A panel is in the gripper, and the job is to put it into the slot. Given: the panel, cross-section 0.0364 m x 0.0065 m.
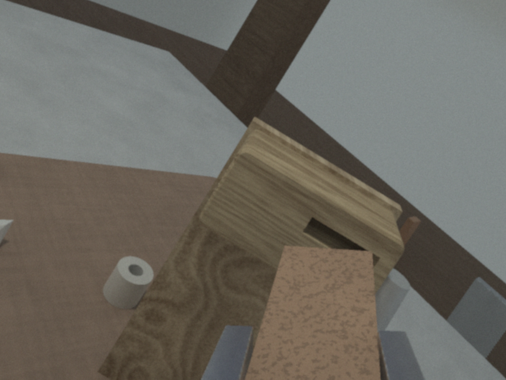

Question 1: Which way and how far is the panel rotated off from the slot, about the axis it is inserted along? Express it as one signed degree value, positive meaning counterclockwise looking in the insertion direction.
+31°

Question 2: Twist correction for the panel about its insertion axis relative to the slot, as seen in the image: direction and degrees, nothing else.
clockwise 31°

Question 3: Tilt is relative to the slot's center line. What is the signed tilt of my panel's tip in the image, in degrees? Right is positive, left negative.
4°

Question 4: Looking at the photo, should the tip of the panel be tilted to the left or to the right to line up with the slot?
To the left.

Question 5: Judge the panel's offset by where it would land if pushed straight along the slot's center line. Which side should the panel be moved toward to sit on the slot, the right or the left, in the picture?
right

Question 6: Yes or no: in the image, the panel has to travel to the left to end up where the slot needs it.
No

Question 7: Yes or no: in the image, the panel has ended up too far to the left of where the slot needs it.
Yes

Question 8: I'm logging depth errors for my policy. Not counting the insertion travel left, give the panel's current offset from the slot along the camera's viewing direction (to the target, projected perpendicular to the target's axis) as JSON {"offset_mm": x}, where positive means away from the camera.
{"offset_mm": -11.7}

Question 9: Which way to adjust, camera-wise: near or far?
Far.
